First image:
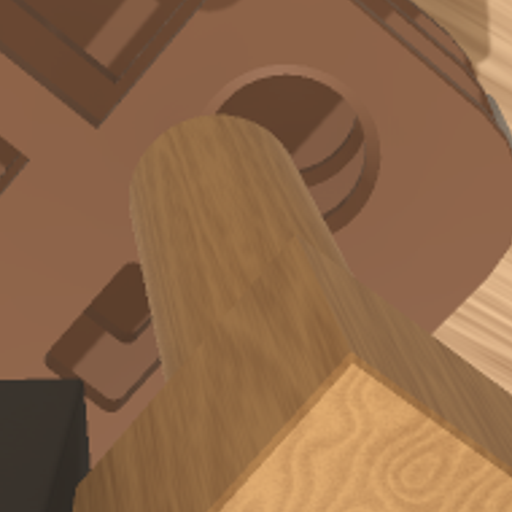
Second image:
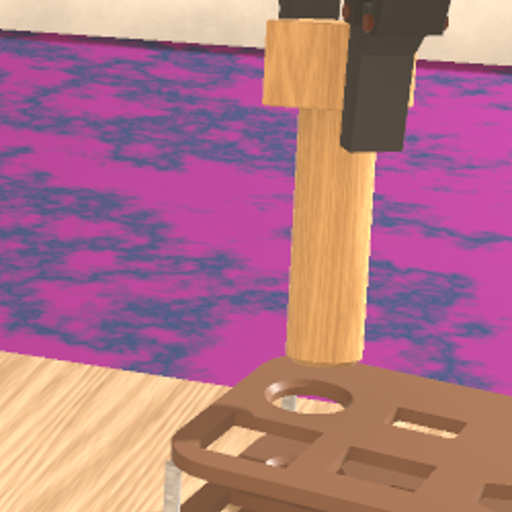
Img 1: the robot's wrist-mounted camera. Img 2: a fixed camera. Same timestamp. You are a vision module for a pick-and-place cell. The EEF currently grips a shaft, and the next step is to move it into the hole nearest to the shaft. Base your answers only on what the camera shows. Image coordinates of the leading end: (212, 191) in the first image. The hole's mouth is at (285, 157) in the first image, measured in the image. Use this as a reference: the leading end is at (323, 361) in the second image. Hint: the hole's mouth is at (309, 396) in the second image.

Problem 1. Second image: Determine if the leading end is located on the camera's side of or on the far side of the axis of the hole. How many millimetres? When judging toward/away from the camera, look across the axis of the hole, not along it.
9 mm to the camera's side
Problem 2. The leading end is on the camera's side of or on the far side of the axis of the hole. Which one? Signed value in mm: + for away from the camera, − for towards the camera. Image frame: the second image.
-9
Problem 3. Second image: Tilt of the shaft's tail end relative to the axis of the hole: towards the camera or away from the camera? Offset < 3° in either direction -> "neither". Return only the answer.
away
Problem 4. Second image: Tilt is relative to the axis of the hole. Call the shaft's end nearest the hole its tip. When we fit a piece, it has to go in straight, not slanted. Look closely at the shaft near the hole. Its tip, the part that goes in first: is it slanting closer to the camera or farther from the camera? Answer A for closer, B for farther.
A
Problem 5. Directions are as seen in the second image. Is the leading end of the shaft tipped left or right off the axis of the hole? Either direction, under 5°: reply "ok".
ok
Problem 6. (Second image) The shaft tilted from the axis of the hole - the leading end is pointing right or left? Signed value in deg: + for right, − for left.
1
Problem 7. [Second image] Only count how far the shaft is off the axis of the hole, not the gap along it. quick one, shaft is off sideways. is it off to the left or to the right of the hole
to the right
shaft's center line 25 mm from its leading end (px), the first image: (237, 260)
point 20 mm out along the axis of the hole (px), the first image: (285, 200)
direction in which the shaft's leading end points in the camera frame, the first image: [-0.10, -0.38, 0.92]
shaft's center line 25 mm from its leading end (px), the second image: (328, 280)
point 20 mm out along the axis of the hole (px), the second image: (313, 337)
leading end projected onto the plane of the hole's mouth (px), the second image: (319, 408)
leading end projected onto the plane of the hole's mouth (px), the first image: (217, 158)
